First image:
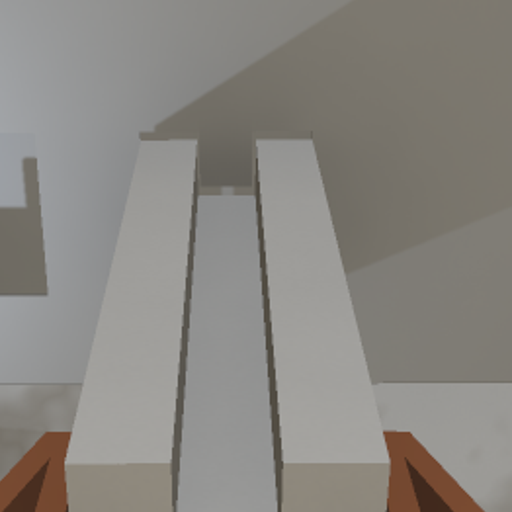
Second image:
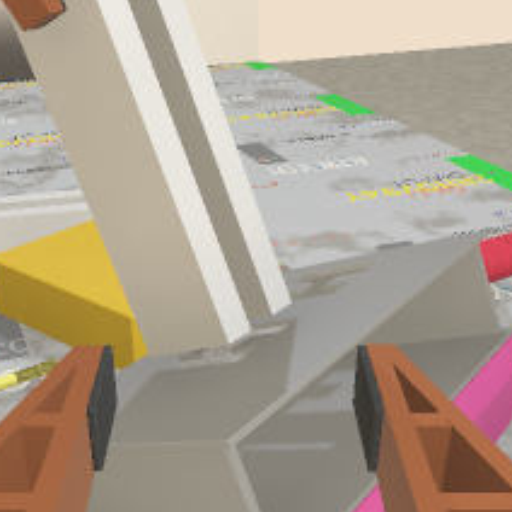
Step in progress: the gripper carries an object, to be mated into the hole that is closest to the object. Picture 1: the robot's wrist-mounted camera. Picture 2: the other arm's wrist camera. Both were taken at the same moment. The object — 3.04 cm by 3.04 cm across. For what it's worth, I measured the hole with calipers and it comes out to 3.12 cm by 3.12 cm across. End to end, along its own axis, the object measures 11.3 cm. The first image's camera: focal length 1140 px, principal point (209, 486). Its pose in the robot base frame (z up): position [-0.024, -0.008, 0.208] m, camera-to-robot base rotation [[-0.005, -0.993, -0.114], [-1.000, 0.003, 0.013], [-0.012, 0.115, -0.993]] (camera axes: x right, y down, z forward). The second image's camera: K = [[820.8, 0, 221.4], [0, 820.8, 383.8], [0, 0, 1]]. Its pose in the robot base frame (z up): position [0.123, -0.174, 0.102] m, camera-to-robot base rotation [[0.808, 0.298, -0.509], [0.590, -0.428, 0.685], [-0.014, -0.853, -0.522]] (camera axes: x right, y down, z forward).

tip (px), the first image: (226, 222)
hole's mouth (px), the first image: (225, 216)
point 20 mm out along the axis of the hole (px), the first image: (226, 250)
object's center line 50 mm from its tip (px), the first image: (226, 333)
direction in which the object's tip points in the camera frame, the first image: [0.01, -0.52, 0.85]
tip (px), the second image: (221, 330)
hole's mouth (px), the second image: (226, 344)
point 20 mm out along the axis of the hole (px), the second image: (202, 278)
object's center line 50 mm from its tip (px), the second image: (155, 159)
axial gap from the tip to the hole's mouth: 4.4 mm
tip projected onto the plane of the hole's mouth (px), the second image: (226, 344)
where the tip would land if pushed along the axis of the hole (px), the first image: (226, 215)

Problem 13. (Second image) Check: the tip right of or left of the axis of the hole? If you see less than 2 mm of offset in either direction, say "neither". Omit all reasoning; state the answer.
neither

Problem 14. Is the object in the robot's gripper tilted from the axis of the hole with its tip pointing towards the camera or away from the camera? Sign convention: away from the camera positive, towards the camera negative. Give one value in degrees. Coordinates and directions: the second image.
-1

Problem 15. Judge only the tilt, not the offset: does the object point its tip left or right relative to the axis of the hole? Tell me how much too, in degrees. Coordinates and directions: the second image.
right, 1 degree

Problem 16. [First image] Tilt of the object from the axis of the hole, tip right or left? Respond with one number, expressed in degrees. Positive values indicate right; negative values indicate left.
0
